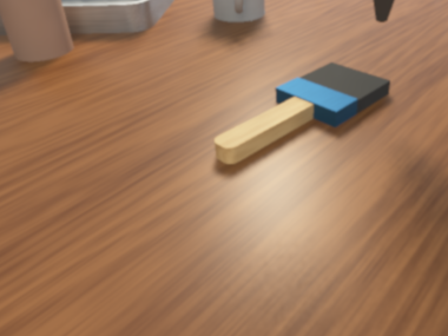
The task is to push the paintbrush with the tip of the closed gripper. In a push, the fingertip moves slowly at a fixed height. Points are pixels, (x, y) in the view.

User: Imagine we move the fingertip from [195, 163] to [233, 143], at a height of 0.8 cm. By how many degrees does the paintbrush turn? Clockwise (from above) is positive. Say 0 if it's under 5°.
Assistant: 0

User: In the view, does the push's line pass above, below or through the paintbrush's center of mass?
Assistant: Through it

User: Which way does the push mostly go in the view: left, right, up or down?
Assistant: right
